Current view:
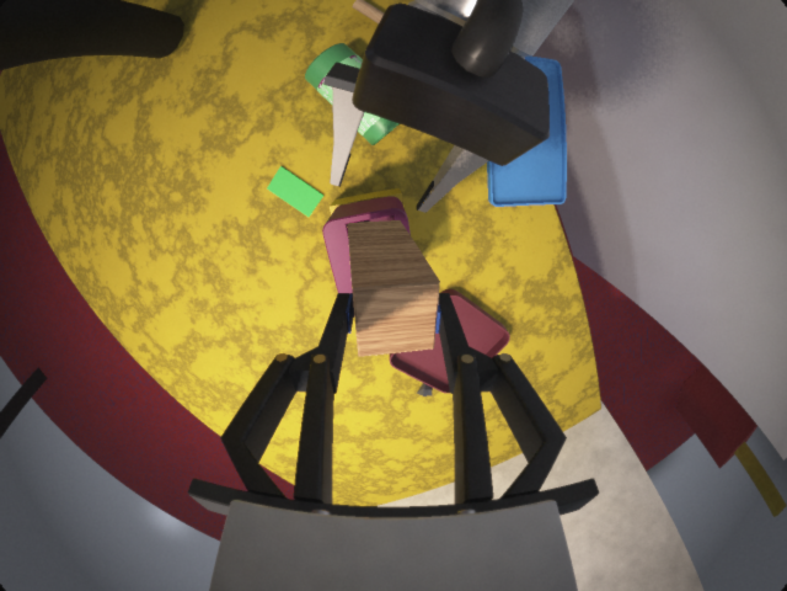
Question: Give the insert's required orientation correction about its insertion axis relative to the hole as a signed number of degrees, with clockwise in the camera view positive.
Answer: -9°
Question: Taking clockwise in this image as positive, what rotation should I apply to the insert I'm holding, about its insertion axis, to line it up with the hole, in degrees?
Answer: -9°
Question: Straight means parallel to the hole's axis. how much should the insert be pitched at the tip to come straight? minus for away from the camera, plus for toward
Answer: -2°
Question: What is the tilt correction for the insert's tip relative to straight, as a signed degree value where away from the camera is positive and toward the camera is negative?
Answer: +2°
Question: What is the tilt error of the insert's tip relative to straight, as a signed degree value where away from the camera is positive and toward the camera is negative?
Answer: -2°
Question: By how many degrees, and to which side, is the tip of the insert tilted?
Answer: 6° to the left
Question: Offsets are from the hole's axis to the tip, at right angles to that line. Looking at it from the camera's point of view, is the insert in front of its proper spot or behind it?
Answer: front
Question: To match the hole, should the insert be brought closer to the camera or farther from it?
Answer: Farther
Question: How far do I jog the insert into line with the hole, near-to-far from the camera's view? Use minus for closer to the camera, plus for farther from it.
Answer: +6.9 mm
